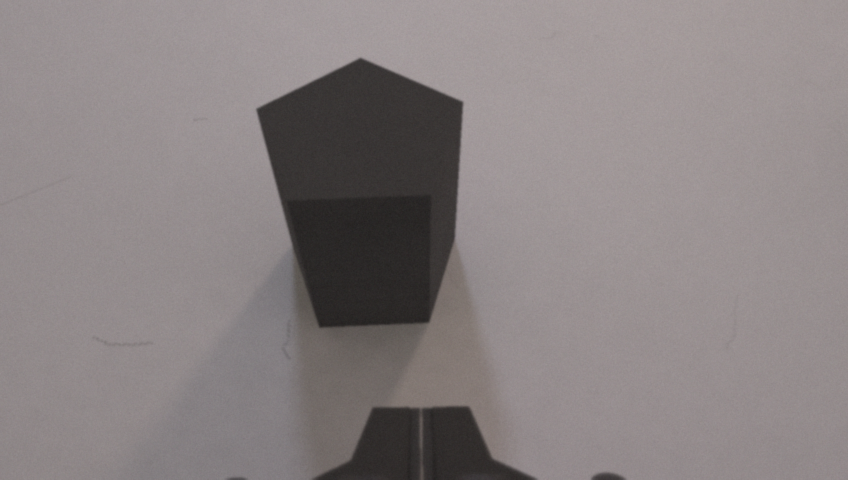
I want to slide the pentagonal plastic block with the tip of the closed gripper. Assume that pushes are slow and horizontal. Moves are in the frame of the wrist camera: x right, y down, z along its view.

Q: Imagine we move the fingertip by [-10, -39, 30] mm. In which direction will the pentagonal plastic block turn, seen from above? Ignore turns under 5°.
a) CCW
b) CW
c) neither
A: c

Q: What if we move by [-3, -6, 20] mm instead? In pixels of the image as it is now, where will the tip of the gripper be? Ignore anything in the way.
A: [408, 383]

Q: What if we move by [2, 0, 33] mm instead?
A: [433, 398]
